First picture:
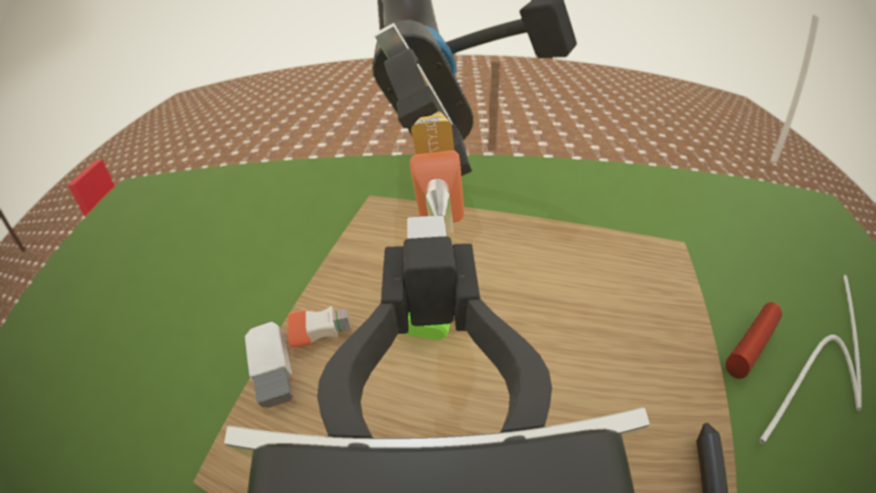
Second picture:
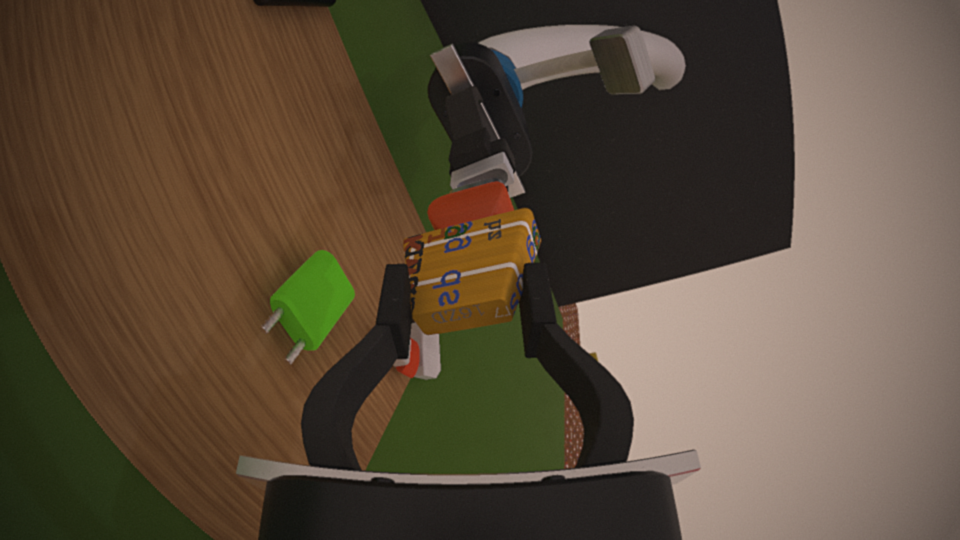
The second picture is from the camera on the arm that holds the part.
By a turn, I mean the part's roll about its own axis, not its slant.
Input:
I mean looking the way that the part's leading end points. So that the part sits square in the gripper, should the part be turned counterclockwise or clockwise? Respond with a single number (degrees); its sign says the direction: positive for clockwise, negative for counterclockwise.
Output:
20.2
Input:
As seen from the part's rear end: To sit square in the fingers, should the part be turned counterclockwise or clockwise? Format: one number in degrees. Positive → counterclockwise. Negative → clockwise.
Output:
-20.2
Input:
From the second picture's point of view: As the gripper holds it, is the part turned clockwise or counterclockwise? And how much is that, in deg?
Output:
counterclockwise, 20.2 degrees
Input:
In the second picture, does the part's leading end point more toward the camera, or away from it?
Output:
away
